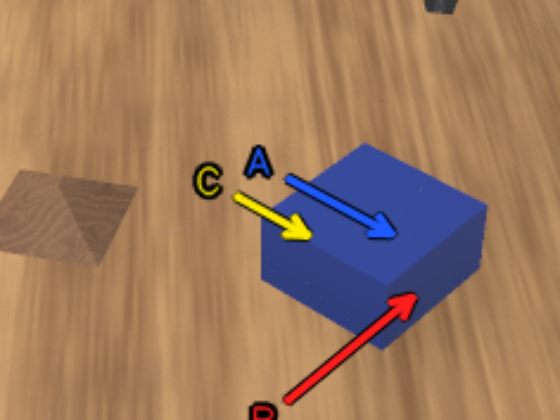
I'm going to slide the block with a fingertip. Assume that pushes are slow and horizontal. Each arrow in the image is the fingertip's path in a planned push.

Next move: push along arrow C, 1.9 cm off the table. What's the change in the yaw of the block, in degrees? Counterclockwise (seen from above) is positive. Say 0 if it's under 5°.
17
